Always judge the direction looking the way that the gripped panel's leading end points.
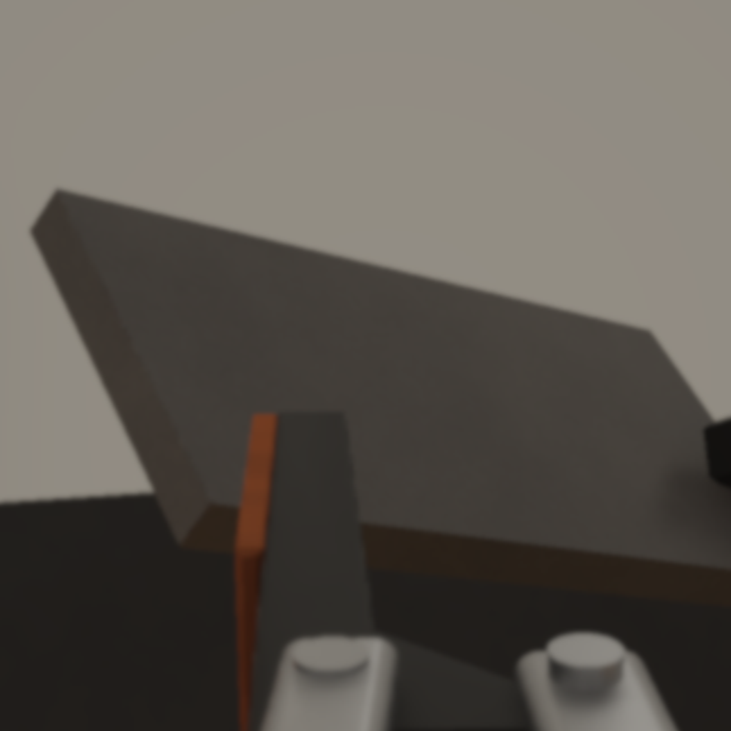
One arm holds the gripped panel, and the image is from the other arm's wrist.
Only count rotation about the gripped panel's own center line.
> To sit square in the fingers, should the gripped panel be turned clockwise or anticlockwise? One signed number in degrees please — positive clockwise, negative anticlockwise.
-30.0
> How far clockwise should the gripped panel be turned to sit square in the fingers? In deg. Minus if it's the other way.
-30.0
